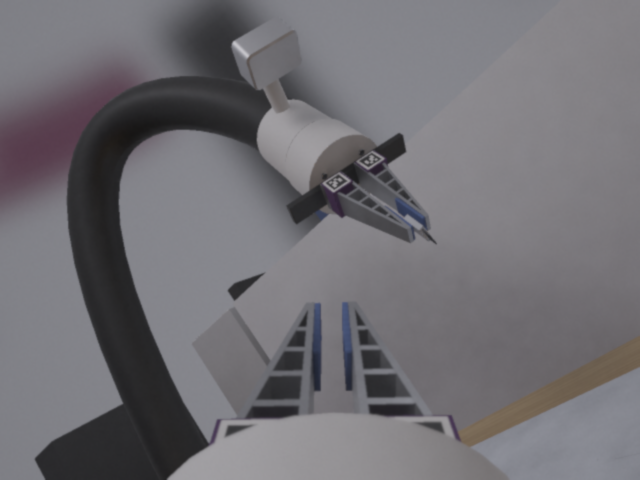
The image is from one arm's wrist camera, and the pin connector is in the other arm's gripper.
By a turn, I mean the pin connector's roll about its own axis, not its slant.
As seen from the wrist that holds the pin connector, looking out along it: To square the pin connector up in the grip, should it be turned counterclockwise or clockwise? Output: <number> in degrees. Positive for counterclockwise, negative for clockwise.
19

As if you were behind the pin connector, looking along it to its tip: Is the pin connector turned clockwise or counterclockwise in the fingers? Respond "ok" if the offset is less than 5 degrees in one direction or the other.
Clockwise
